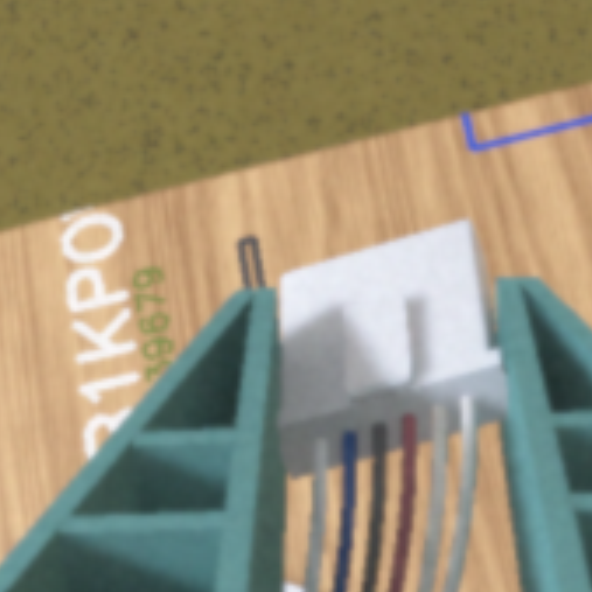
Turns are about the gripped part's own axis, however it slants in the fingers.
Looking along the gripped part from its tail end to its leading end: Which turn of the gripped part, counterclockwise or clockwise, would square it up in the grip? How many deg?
16.1° clockwise
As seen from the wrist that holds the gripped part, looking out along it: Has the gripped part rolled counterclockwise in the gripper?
yes
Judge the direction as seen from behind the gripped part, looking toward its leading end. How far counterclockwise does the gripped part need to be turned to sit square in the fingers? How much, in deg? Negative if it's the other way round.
-16.1
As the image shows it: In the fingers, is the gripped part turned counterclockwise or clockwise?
counterclockwise
